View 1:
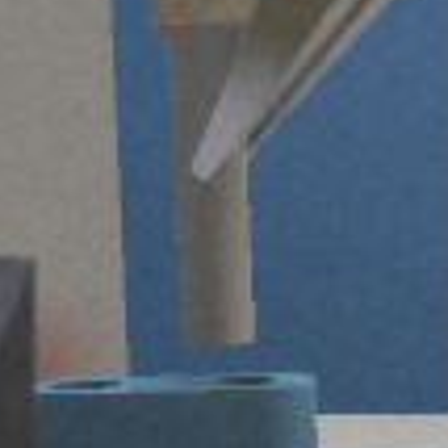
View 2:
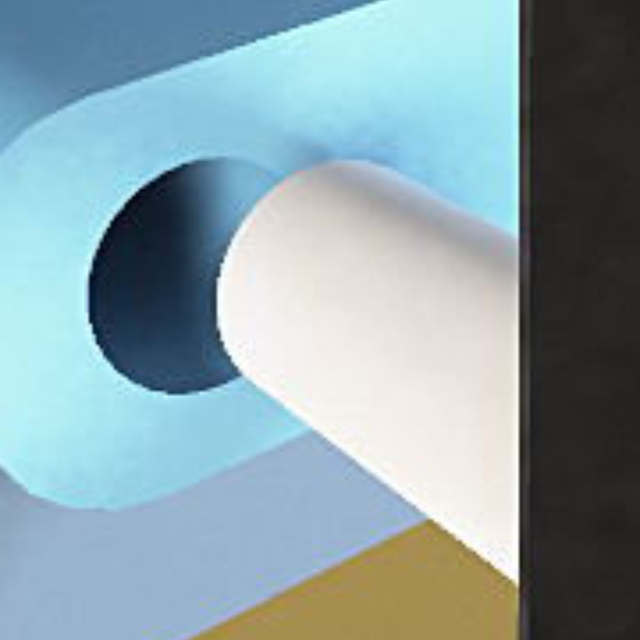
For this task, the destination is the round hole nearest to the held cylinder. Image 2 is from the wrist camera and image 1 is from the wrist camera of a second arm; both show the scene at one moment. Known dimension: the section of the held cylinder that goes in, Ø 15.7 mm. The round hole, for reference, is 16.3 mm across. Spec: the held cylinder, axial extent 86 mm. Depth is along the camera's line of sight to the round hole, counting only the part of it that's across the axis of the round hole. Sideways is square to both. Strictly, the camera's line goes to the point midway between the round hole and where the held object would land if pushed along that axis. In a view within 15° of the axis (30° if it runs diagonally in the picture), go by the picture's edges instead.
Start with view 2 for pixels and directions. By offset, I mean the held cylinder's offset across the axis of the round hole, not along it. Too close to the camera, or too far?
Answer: Too far.
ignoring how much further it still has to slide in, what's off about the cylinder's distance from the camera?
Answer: it's too far
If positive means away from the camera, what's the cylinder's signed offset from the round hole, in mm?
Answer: +2 mm
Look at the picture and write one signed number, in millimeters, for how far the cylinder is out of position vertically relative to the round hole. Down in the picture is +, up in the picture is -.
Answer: -4 mm
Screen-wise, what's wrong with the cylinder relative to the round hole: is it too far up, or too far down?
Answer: It's too far up on the screen.
